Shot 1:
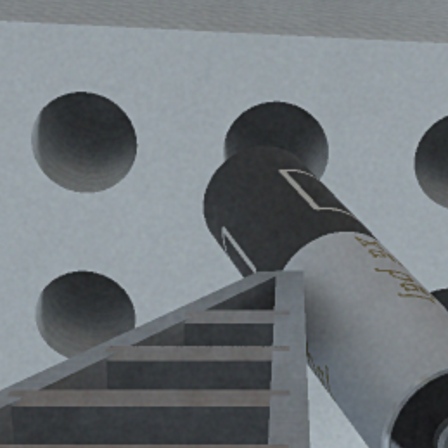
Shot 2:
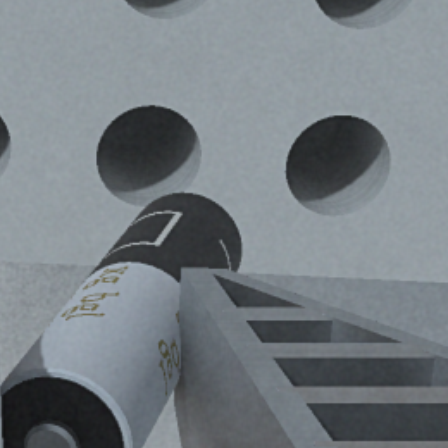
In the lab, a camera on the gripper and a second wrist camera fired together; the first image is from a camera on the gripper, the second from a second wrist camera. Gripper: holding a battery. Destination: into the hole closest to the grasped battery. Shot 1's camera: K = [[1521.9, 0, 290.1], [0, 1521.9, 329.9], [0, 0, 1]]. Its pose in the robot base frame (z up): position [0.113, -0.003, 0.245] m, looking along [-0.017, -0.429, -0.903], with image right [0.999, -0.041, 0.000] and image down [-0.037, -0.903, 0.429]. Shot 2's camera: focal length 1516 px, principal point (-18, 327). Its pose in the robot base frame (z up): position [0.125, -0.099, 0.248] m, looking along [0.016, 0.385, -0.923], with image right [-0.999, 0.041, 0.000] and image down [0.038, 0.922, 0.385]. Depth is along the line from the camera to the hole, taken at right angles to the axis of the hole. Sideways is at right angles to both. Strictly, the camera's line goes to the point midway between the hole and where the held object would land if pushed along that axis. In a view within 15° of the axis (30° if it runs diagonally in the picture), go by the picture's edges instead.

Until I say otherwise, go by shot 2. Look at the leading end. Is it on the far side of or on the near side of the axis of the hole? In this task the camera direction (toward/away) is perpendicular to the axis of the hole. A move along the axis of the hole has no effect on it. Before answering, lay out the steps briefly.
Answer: Shot 2: leading end at (186, 246), hole at (148, 156)
Shot 1: leading end at (257, 199), hole at (276, 152)
Let g be the gap along the axis, d the offset away from shot 2's camera, and s the offset to the right in shot 2
s ≈ 0.4 mm
In shot 2 it looks 8.9 mm out along the axis: 0.3 g + 0.95 d = 8.9
In shot 1 it looks 4.3 mm out along the axis: 0.32 g - 0.87 d + 0.37 s = 4.3
Solving: g = 20.7 mm, d = 2.8 mm
=> Far side
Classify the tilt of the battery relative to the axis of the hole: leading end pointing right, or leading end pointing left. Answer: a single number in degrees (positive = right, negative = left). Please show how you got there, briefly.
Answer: Leading end at (186, 246)
30 mm back along its center line: (106, 365)
If it were straight, that would be at (236, 382)
The difference has a component of 116.7 px left
At about 13.51 px/mm, that's 116.7 / 13.51 = 8.6 mm
Its rear end leans asin(8.6 / 30) = 17° that way, so its leading end points right
=> 17
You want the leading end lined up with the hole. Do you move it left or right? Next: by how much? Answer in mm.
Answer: Left, 0.4 mm
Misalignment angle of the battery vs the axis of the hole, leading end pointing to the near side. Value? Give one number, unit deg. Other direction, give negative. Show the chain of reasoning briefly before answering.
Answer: Leading end at (186, 246)
30 mm back along its center line: (106, 365)
If it were straight, that would be at (236, 382)
The difference has a component of 49.8 px to the near side
At about 12.19 px/mm, that's 49.8 / 12.19 = 4.1 mm
Its rear end leans asin(4.1 / 30) = 8° that way, so its leading end points to the far side
=> -8
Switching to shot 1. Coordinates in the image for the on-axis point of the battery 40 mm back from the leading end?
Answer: (432, 405)
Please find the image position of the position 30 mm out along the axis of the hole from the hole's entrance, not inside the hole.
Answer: (272, 265)
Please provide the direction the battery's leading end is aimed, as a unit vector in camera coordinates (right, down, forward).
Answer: [-0.32, -0.43, 0.85]
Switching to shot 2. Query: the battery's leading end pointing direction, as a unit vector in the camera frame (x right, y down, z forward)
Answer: [0.32, -0.35, 0.88]
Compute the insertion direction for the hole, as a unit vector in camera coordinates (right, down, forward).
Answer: [0.00, -0.38, 0.92]
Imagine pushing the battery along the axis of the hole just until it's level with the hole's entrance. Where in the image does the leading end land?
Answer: (161, 180)
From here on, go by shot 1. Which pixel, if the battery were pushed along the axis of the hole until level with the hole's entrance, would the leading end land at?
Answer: (261, 129)
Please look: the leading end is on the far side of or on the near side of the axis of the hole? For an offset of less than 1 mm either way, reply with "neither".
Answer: Near side
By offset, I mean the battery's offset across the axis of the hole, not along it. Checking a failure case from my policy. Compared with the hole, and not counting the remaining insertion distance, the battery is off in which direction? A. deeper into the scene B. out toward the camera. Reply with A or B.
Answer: B
